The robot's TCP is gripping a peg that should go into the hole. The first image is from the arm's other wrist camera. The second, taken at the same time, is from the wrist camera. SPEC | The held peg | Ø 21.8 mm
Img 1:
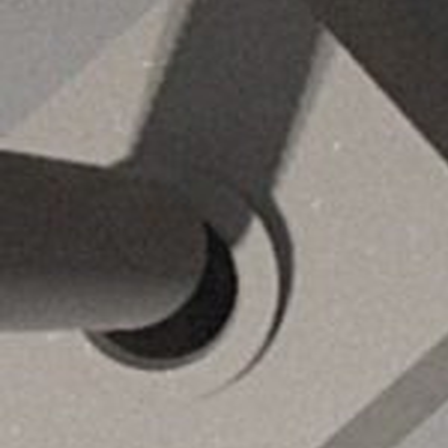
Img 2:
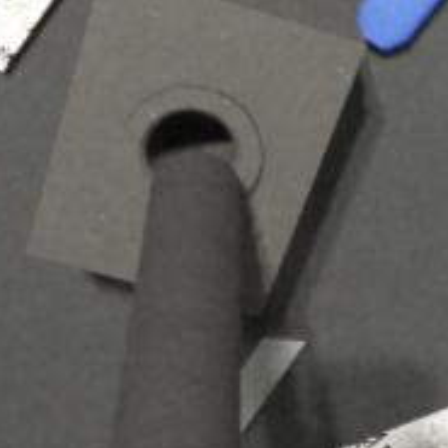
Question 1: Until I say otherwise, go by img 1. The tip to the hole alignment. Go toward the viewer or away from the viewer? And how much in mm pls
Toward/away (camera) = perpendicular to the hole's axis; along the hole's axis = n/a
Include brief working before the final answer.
Img 1: tip at [134, 250], hole at [155, 284]
Img 2: tip at [196, 185], hole at [190, 155]
Let g be the gap along the axis, d the offset away from img 1's camera, and s the offset downward in img 1
s ≈ -5.0 mm
In img 1 it looks 2.2 mm out along the axis: 0.51 g + 0.86 d + 0.02 s = 2.2
In img 2 it looks 7.1 mm out along the axis: 0.44 g - 0.6 d - 0.67 s = 7.1
Solving: g = 6.7 mm, d = -1.3 mm
=> away, 1.3 mm

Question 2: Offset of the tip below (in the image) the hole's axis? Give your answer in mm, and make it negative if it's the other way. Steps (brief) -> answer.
Tip at [134, 250], hole at [155, 284]
Gap along the axis ≈ 6.7 mm
Pushed straight in, it lands at [162, 248]
Its miss has a component of 34.9 px toward the top of the picture
Scale that way ≈ 6.92 px/mm
Offset = 34.9 / 6.92 = 5.0 mm
=> -5.0

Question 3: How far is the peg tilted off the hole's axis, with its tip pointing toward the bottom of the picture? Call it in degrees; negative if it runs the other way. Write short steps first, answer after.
Tip at [134, 250]
20 mm back along its center line: [39, 244]
If it were straight, that would be at [34, 254]
The difference has a component of 9.9 px toward the top of the picture
At about 8.07 px/mm, that's 9.9 / 8.07 = 1.2 mm
Its rear end leans asin(1.2 / 20) = 3° that way, so its tip points toward the bottom of the picture
=> 3
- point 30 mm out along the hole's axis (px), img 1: [6, 297]
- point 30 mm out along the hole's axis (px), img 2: [183, 215]
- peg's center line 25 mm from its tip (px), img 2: [191, 246]
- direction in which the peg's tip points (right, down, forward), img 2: [0.00, -0.46, 0.89]
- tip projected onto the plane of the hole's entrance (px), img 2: [197, 173]

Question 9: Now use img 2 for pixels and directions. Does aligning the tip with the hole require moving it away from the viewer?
no

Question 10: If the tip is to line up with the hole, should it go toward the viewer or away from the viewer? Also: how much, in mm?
toward, 4.7 mm
